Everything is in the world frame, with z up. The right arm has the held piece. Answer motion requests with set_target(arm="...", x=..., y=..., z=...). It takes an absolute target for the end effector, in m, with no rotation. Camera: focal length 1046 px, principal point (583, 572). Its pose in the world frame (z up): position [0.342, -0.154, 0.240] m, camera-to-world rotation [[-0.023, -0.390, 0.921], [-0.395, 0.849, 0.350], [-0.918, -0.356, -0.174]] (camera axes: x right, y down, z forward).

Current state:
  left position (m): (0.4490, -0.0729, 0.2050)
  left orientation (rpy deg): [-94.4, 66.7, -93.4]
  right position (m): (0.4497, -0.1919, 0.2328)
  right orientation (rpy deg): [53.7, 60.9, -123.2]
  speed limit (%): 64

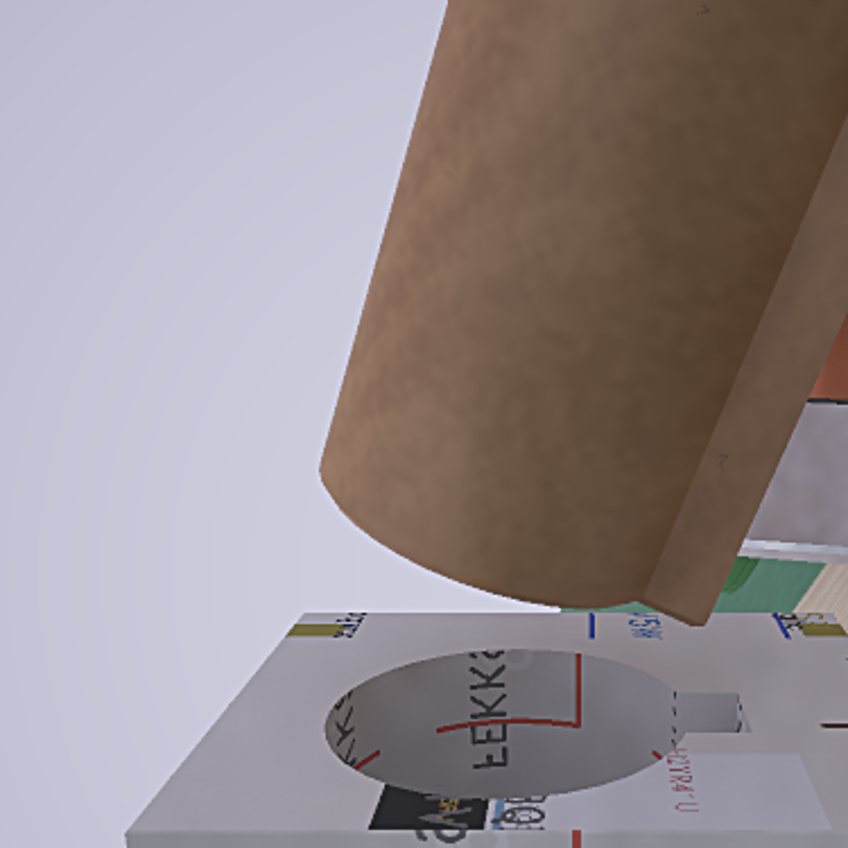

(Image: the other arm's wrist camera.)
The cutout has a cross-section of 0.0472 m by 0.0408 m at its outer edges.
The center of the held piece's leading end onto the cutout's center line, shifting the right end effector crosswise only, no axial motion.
set_target(arm="right", x=0.4439, y=-0.1932, z=0.2316)
